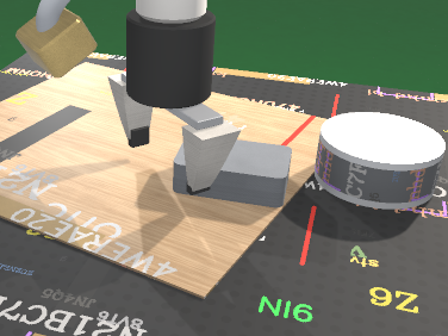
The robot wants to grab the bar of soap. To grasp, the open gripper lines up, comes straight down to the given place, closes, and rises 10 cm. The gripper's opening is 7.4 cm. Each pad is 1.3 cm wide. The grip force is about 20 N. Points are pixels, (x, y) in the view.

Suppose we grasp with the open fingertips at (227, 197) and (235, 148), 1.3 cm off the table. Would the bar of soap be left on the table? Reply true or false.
false
